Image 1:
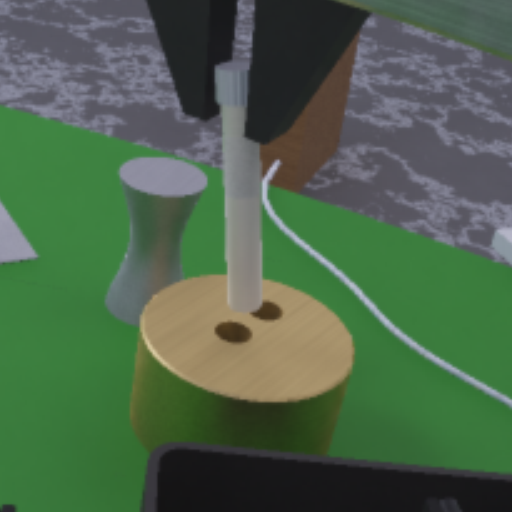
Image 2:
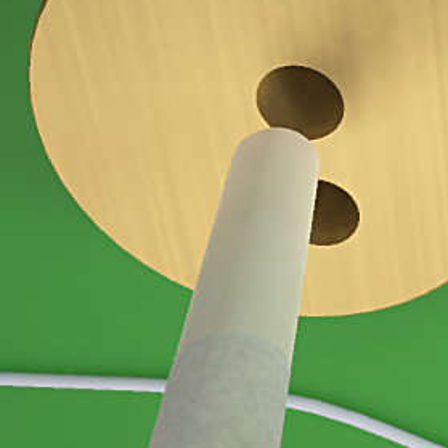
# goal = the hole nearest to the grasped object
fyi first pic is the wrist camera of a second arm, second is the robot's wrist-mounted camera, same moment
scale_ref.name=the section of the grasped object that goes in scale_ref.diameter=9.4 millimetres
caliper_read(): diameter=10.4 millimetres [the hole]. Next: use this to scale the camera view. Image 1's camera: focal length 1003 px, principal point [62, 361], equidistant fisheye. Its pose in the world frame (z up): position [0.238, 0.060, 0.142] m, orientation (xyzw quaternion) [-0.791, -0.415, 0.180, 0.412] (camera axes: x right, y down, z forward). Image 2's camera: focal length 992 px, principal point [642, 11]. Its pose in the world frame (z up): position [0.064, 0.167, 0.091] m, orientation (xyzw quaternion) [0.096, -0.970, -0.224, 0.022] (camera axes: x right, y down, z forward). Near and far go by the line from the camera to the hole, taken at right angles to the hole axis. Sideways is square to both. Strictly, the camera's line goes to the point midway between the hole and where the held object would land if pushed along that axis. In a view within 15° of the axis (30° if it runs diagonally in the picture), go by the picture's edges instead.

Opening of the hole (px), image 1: [233, 332]
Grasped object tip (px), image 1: [244, 306]
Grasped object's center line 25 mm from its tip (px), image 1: [243, 219]
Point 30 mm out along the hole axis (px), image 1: [250, 236]
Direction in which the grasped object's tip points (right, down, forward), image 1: [0.09, 0.87, 0.48]
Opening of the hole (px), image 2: [300, 103]
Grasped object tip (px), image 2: [277, 159]
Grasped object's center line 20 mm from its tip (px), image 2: [252, 277]
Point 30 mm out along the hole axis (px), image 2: [198, 274]
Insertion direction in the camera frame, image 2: [0.00, -0.44, 0.90]
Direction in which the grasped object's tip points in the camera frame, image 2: [-0.20, -0.43, 0.88]
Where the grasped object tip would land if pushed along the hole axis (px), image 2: [298, 122]
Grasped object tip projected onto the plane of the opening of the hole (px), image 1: [240, 329]
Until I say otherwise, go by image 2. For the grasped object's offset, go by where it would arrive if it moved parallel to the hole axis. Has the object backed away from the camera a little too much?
Yes
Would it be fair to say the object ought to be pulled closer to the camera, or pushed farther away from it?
pulled
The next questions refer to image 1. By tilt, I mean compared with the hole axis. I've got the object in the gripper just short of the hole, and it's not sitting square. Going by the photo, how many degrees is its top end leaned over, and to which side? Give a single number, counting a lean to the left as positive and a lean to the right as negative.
10°
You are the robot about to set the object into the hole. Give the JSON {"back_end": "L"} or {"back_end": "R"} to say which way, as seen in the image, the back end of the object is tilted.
{"back_end": "L"}
